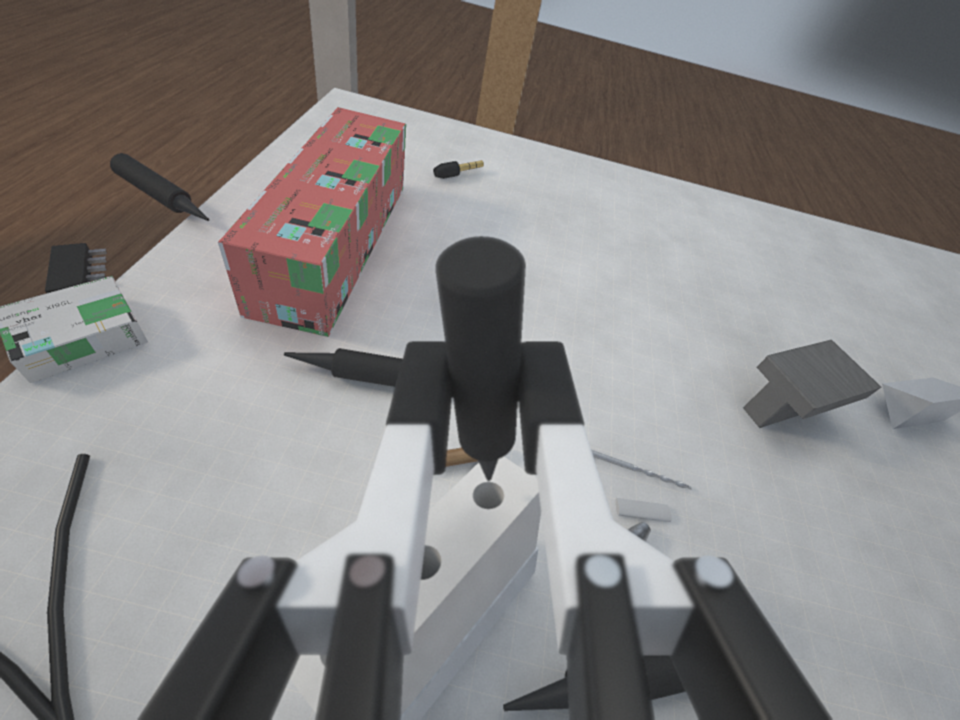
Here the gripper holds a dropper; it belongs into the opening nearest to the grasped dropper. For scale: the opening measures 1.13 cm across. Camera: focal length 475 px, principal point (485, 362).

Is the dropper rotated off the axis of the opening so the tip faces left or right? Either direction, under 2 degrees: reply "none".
none
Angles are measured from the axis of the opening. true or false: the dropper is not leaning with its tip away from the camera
false
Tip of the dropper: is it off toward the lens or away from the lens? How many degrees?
Away from the lens, 10.4°
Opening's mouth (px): (488, 495)
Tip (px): (488, 477)
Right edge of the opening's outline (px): (504, 495)
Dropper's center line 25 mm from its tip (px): (487, 442)
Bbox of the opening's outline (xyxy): [472, 481, 504, 509]
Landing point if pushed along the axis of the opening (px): (488, 495)
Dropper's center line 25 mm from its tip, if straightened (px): (489, 429)
